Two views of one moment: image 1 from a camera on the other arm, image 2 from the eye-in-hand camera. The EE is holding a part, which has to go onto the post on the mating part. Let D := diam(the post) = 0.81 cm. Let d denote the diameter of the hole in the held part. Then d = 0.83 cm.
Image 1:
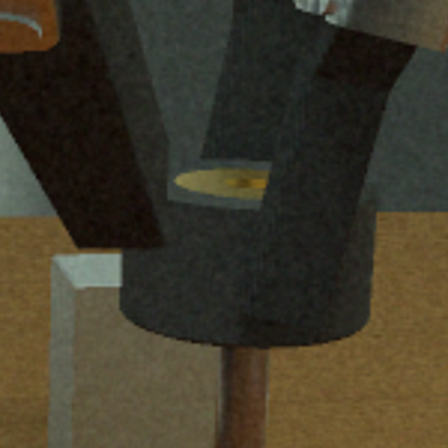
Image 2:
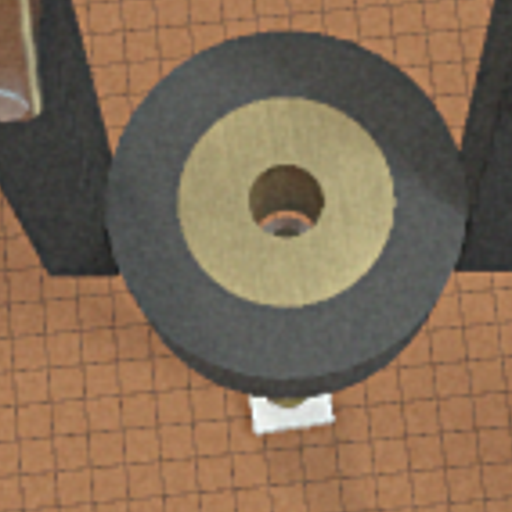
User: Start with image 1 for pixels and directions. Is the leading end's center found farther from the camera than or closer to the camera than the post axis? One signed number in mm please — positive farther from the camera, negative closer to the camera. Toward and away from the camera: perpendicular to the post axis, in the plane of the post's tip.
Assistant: 0
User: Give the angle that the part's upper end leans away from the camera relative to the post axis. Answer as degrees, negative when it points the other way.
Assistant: 0
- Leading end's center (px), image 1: (245, 314)
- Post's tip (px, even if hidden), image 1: (244, 321)
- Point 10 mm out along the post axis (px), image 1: (247, 260)
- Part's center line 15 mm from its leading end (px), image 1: (249, 221)
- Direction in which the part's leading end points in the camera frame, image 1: [-0.06, 0.97, 0.25]
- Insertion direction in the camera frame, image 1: [-0.06, 0.97, 0.25]
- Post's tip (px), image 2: (286, 245)
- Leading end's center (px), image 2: (286, 243)
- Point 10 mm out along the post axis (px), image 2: (286, 226)
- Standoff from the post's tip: 1 mm
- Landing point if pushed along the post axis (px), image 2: (286, 245)
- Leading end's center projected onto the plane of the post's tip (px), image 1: (244, 321)
